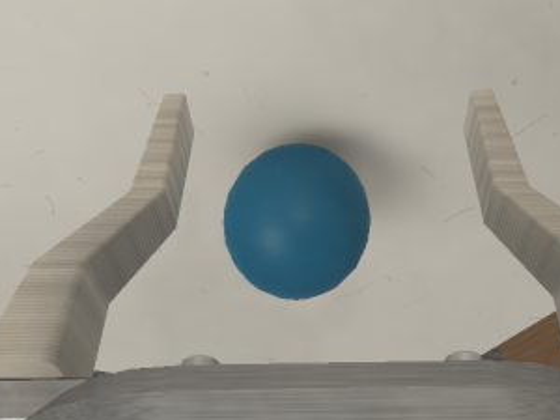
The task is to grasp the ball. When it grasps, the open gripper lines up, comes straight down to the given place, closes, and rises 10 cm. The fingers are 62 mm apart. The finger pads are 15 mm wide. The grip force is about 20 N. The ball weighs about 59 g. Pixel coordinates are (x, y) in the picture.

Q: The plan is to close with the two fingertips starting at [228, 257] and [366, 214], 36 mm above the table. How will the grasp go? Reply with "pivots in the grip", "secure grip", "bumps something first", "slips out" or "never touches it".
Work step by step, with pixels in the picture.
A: Way in: clear.
The fingers overlap it by 21 mm from their tips.
Width at the pads: 54 mm
Once gripped, the pads press on it about 10° from head-on.
Weight: about 59 g
Center of mass: [297, 218], 0 mm horizontally from the middle of where it's gripped
The pads can hold that.
Answer: secure grip
